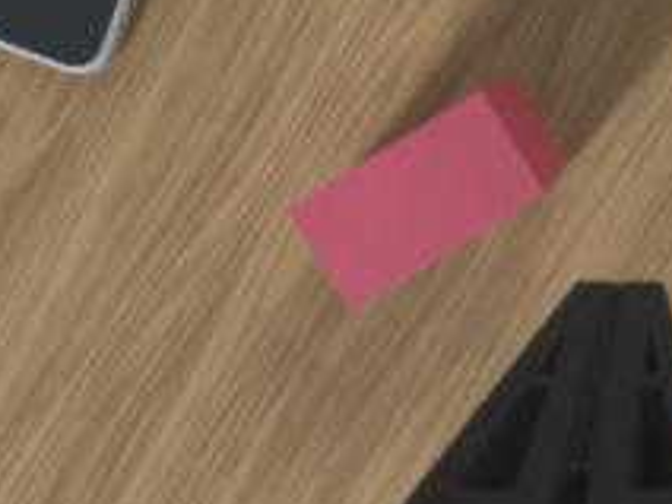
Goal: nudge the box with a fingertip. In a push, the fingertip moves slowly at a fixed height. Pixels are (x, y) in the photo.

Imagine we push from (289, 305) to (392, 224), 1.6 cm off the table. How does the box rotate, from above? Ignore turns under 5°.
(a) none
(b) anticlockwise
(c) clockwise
a
